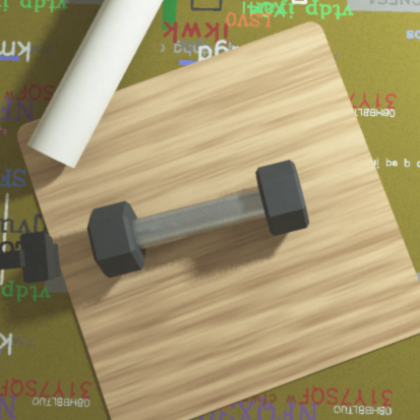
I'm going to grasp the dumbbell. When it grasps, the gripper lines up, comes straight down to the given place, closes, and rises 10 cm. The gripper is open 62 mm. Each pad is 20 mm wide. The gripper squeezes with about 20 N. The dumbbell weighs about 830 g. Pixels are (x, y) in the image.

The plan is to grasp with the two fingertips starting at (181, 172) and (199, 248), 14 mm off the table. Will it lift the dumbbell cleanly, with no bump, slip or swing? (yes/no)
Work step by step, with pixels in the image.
Way in: clear.
The fingers overlap it by 22 mm from their tips.
Width at the pads: 24 mm
Once gripped, the pads press on it head-on.
Weight: about 830 g
Center of mass: (200, 218), 7 mm horizontally from the middle of where it's gripped
The pads can hold that.
Answer: yes
